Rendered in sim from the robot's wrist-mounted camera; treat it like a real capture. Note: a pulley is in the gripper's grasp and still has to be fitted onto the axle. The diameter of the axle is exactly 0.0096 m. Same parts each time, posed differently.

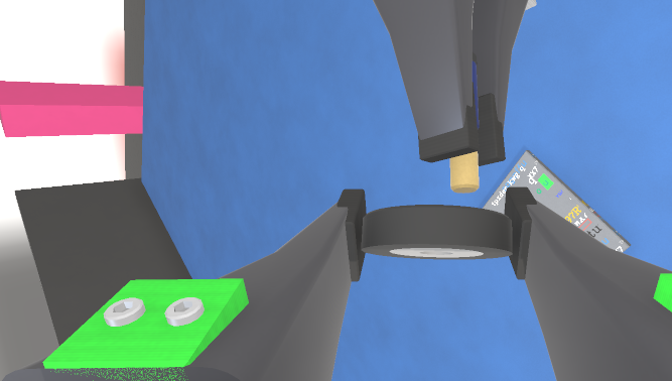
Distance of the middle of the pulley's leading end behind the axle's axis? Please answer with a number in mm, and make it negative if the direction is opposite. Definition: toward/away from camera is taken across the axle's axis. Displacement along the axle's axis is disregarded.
-8.9
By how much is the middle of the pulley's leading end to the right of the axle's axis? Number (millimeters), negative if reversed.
-9.3
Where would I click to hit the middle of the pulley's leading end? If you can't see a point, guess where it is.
[436, 219]
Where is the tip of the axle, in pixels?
[464, 190]

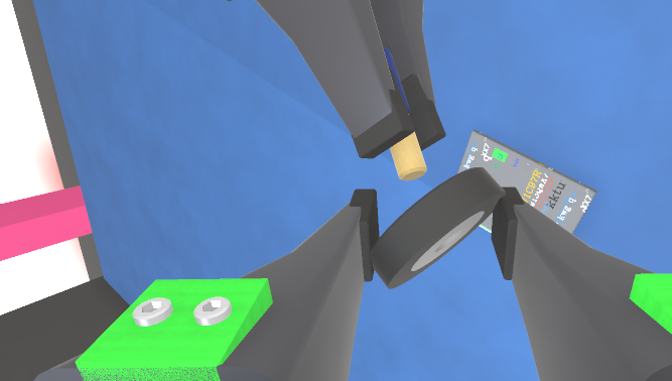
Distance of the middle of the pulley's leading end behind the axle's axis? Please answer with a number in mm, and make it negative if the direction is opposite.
-1.9
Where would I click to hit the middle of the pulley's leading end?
[427, 216]
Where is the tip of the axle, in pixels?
[413, 175]
